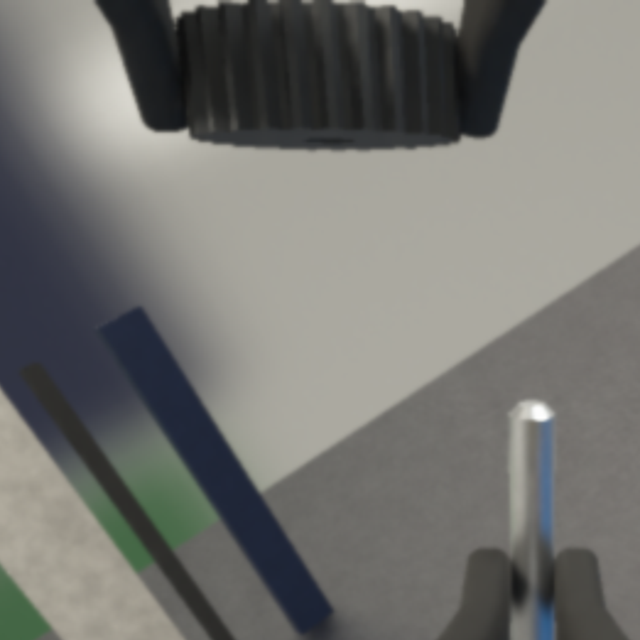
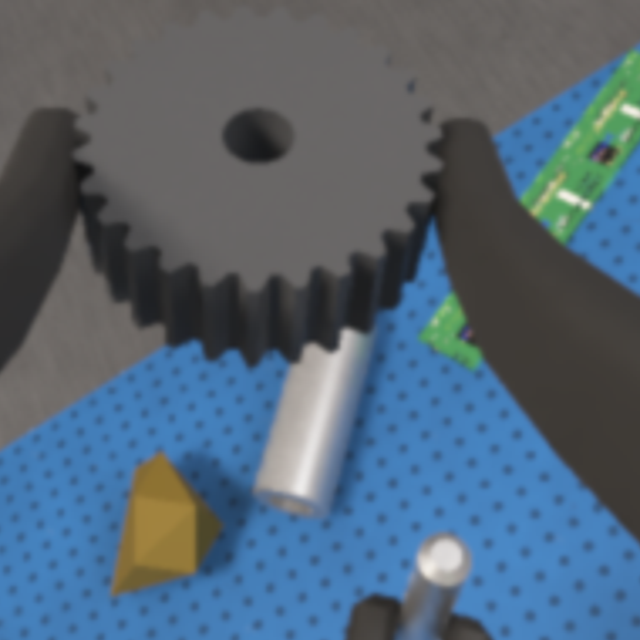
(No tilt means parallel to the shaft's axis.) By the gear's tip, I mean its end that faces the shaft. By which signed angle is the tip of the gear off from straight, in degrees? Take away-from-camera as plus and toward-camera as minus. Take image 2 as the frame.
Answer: -4°

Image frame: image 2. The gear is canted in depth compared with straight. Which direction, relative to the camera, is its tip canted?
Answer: Toward the camera

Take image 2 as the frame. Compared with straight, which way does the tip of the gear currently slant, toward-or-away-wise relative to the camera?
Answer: Toward the camera

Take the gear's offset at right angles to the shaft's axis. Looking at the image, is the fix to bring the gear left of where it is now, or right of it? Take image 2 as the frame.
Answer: The fix is to bring it right.

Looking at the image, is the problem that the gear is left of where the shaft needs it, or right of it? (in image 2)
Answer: It's left of it.

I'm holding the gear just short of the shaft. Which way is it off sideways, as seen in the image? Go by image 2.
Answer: Left.

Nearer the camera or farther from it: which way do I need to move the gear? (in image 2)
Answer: Nearer the camera.

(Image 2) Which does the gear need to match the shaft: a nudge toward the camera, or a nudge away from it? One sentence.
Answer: It needs a nudge toward the camera.

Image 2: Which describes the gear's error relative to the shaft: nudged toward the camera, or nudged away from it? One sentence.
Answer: It's nudged away from the camera.
